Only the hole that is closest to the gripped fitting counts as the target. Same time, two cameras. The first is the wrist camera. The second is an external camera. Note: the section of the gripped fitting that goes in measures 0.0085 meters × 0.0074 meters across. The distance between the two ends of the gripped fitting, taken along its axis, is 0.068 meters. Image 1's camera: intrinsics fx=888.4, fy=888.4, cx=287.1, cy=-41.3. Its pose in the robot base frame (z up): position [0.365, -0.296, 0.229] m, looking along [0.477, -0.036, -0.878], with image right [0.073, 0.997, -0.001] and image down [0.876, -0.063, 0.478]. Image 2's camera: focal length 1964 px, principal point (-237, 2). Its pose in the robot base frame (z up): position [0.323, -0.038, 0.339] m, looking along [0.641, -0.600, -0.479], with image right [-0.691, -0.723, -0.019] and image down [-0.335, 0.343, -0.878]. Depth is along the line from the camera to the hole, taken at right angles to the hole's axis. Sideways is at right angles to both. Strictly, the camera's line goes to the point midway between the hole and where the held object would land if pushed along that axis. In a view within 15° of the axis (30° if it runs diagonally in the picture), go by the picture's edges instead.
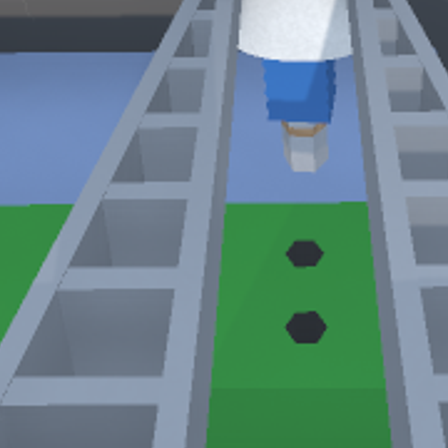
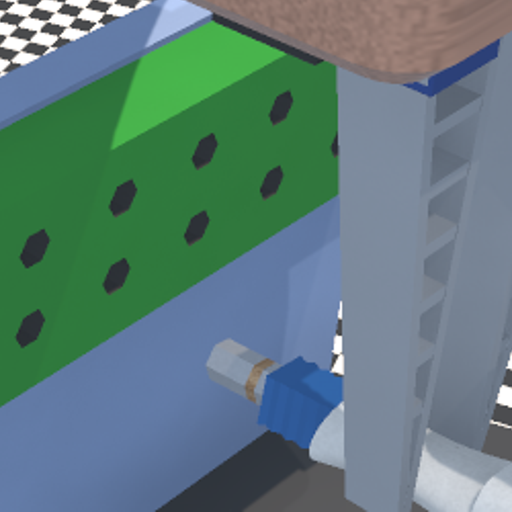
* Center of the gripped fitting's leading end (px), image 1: (306, 158)
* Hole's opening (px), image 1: (306, 327)
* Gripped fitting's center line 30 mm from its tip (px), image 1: (297, 28)
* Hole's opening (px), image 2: (35, 248)
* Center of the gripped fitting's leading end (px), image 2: (218, 358)
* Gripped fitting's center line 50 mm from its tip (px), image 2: (459, 483)
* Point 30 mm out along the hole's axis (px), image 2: (148, 316)
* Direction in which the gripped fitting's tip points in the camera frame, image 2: [-0.68, -0.32, 0.66]
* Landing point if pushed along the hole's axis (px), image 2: (34, 248)
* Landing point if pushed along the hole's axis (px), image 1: (306, 327)

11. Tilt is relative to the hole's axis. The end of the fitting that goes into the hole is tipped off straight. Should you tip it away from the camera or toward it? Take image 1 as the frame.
toward

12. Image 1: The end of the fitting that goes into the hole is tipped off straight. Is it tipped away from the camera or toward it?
away

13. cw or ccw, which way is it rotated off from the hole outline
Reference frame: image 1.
cw

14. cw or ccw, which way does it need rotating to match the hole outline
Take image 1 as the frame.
ccw

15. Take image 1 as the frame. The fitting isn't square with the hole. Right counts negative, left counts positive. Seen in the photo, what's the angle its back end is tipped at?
3°
